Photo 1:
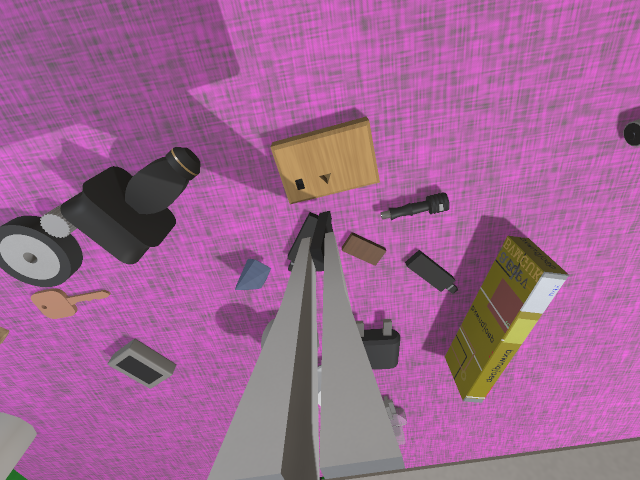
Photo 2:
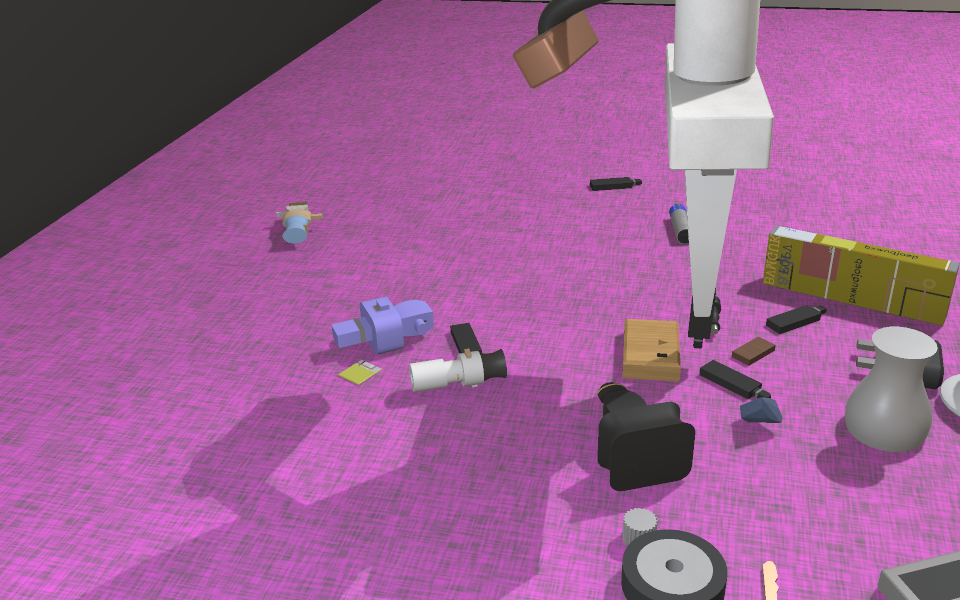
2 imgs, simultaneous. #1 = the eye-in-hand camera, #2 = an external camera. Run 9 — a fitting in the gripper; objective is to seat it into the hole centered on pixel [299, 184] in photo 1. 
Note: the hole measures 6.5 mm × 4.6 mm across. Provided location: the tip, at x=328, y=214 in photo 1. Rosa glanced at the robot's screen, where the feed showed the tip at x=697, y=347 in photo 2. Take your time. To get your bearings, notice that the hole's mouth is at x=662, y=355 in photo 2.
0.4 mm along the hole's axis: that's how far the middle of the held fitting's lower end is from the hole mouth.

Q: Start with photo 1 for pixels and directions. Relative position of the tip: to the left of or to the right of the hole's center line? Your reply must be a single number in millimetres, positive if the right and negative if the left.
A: 17.2
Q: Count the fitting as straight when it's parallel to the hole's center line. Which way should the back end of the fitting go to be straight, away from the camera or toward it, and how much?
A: Toward the camera, 3 degrees.
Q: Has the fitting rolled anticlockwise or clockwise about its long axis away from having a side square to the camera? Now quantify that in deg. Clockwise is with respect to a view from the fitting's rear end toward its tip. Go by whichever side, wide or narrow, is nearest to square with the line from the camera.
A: 22 deg anticlockwise
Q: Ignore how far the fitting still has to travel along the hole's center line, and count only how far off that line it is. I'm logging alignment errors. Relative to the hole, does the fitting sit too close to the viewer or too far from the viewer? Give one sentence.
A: It sits too far from the viewer.
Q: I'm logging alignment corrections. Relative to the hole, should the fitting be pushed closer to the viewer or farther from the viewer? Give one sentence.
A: It should be pushed closer to the viewer.
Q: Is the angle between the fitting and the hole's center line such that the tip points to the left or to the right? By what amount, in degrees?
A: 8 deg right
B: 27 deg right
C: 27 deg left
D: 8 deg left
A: A
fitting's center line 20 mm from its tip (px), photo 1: x=324, y=231
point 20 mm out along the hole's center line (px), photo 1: x=298, y=198
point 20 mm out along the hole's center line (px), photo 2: x=664, y=328
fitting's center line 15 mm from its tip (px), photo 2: x=699, y=329
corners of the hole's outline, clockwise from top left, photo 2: x=656, y=353, x=667, y=353, x=667, y=357, x=657, y=356
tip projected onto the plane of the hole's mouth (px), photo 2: x=697, y=347
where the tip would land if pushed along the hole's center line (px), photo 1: x=328, y=213
